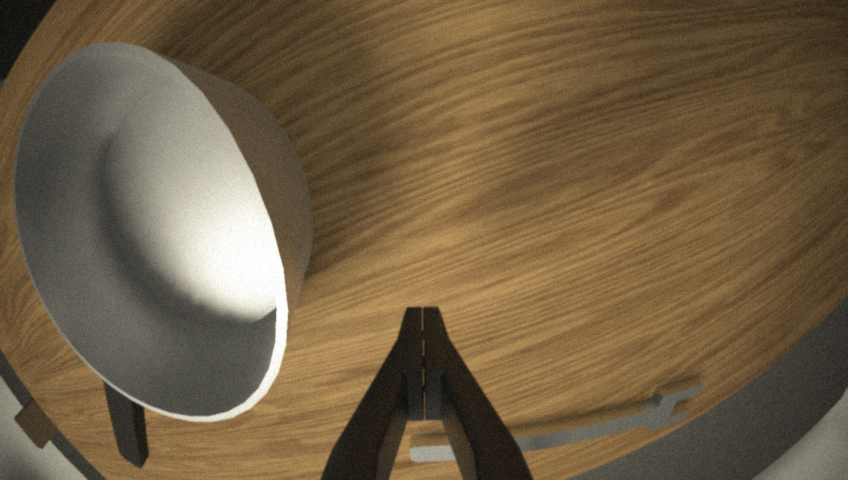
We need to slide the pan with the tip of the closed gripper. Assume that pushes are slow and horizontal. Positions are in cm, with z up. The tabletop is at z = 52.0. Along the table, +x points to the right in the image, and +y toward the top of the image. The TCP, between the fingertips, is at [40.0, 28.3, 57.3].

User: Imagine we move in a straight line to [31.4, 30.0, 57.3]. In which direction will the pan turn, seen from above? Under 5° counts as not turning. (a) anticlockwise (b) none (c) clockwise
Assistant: b
